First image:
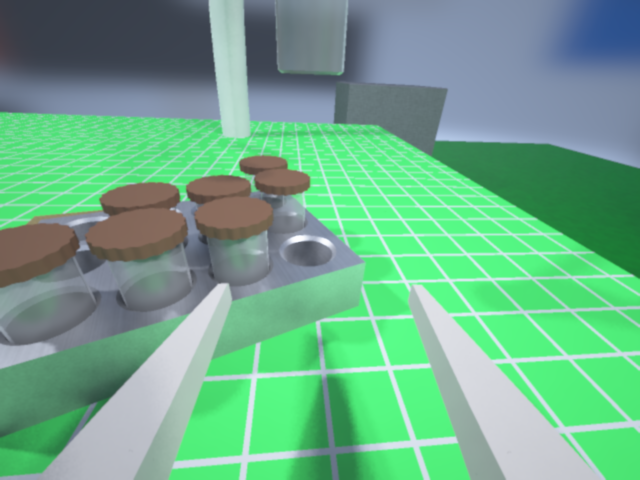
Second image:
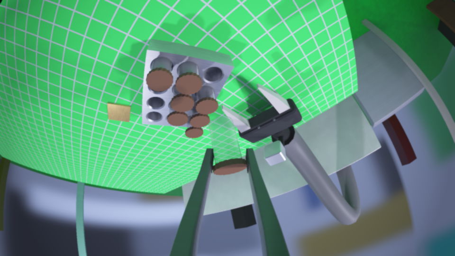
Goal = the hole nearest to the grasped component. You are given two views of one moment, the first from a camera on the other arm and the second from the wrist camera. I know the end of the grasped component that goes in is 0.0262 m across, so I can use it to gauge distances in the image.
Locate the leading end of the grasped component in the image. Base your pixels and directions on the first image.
[310, 73]
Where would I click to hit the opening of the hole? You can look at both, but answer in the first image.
[307, 249]
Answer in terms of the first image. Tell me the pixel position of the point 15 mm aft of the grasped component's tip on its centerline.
[311, 26]
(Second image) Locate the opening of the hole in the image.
[213, 75]
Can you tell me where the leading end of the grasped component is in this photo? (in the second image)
[220, 122]
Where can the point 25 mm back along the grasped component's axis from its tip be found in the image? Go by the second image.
[225, 143]
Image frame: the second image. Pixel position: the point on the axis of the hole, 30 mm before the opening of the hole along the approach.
[216, 90]
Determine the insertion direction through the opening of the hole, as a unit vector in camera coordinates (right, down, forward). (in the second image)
[-0.20, -0.84, 0.50]
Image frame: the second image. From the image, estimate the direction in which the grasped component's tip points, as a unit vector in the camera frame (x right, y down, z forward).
[-0.20, -0.86, 0.48]
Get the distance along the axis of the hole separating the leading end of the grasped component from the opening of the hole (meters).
0.0819 m
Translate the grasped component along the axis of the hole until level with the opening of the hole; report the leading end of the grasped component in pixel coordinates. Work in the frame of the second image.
[210, 74]
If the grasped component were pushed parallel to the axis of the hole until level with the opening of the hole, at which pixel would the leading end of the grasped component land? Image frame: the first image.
[306, 245]
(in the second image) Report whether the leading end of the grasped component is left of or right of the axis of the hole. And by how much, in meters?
left, 0.0029 m
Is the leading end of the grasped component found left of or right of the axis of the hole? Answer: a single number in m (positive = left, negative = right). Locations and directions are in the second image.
0.0029
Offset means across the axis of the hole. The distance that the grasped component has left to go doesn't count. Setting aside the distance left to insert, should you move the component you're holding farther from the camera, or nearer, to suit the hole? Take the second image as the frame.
Farther
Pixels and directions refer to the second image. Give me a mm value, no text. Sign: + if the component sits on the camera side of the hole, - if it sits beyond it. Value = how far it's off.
3.0
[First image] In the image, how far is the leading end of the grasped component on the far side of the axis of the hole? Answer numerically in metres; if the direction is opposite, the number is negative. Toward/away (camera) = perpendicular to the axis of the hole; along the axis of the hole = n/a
0.0042
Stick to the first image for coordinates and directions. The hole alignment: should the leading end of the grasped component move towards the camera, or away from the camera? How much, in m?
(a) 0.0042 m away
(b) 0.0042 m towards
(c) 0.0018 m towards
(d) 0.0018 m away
b
